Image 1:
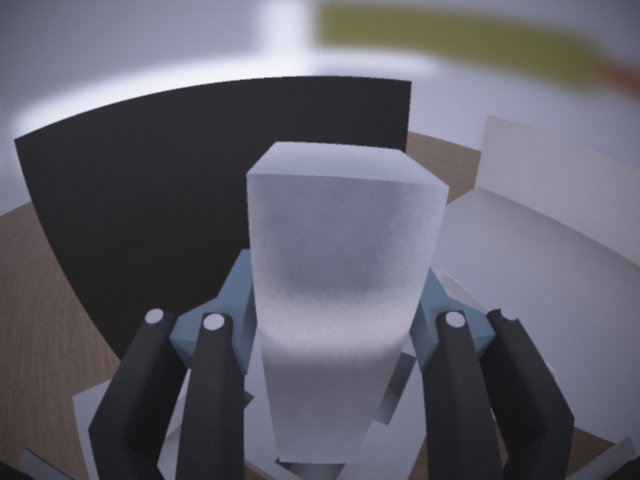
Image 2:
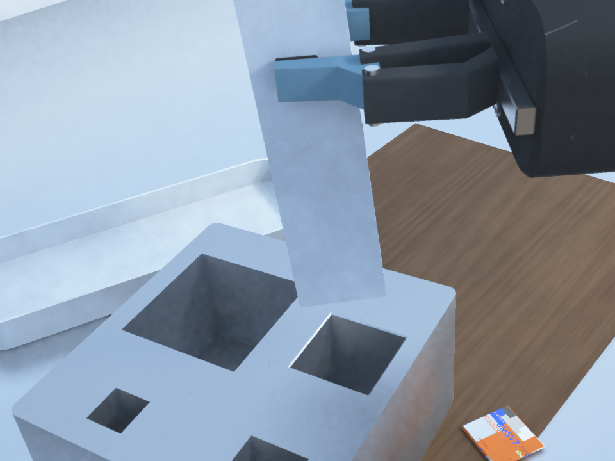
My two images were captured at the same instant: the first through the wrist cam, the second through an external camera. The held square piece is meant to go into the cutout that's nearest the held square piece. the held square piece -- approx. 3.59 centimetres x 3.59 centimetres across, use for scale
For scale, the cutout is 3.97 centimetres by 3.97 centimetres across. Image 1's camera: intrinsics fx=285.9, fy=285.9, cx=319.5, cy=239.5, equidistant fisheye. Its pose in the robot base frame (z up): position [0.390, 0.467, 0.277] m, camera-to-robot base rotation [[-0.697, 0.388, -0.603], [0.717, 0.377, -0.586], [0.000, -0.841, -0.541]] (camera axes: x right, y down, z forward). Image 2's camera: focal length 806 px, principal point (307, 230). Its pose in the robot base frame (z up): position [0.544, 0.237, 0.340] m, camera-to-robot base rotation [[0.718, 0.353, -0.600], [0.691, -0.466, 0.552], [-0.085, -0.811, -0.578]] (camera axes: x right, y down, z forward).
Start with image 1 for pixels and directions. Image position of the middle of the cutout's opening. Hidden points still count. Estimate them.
(316, 453)
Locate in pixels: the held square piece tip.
(316, 433)
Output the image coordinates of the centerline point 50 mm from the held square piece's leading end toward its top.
(321, 386)
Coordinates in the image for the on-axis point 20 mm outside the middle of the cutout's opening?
(315, 445)
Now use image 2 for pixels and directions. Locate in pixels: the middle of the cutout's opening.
(348, 351)
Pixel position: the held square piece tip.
(341, 276)
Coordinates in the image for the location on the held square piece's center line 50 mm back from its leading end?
(323, 175)
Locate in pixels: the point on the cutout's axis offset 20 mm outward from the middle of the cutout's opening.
(346, 319)
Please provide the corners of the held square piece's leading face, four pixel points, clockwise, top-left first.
(300, 258), (380, 247), (386, 296), (300, 307)
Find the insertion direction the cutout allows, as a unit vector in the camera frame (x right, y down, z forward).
[0.09, 0.81, 0.58]
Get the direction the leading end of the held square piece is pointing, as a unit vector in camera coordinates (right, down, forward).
[0.17, 0.83, 0.53]
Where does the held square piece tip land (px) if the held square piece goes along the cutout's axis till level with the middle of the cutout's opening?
(347, 350)
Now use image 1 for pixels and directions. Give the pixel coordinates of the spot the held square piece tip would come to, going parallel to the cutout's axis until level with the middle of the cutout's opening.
(316, 452)
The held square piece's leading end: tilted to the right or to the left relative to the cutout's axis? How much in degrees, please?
Left, 3°
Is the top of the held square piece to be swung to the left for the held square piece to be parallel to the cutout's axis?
Yes
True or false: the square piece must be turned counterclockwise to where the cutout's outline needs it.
False
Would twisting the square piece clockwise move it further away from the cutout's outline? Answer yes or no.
No
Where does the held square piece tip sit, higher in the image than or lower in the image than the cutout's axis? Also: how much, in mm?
Higher, 1 mm
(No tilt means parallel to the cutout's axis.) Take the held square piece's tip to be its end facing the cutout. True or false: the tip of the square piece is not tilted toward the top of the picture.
True
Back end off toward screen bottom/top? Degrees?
Toward screen top, 5°
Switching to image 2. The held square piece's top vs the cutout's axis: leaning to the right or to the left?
Left
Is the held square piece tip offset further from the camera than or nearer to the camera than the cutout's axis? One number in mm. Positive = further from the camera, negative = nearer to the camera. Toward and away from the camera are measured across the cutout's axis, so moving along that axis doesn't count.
0
